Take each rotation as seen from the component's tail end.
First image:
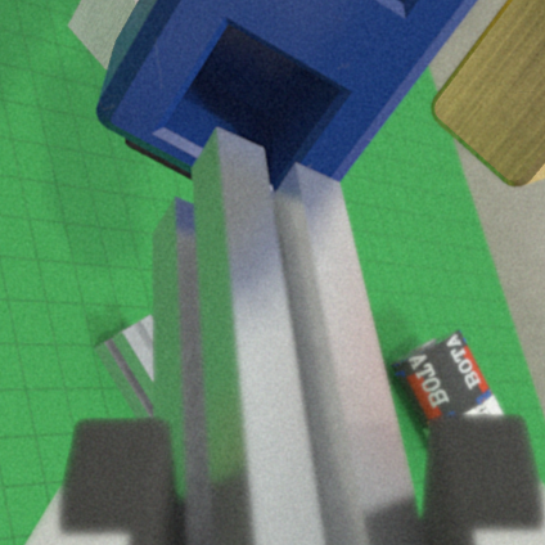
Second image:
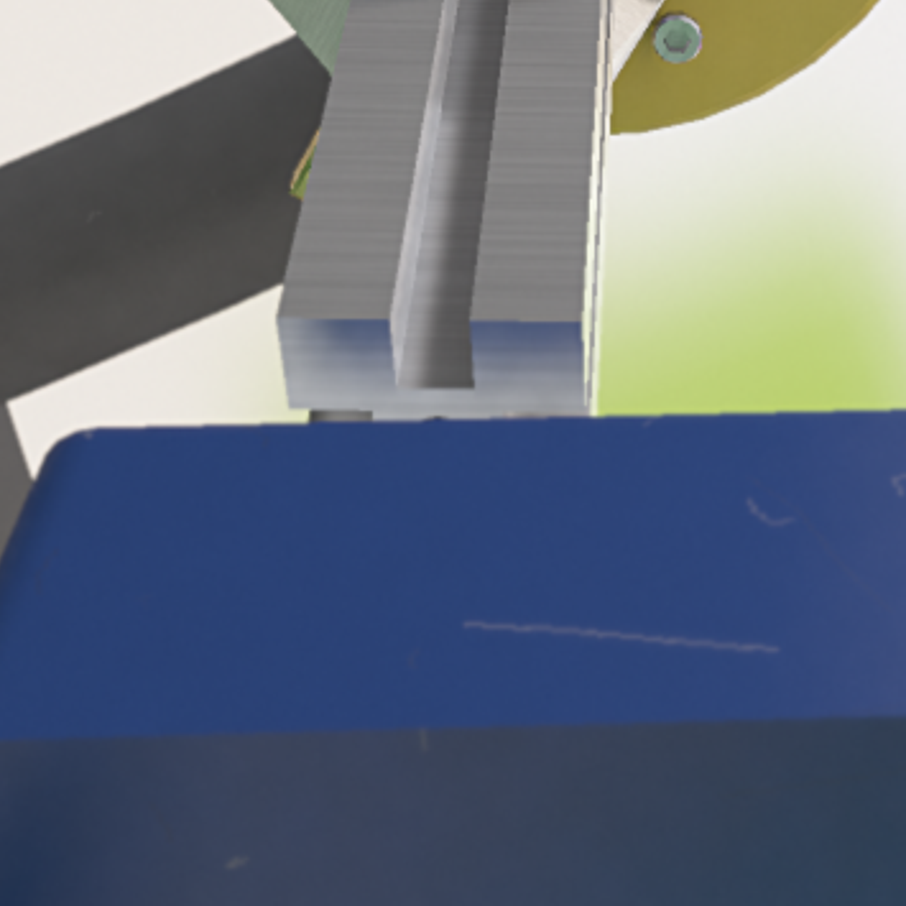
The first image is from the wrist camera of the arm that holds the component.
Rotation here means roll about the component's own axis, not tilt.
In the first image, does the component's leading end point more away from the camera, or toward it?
away
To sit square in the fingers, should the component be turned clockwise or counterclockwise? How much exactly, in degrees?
counterclockwise, 31 deg
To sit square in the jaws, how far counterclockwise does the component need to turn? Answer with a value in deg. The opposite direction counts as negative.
31
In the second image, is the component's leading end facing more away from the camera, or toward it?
toward
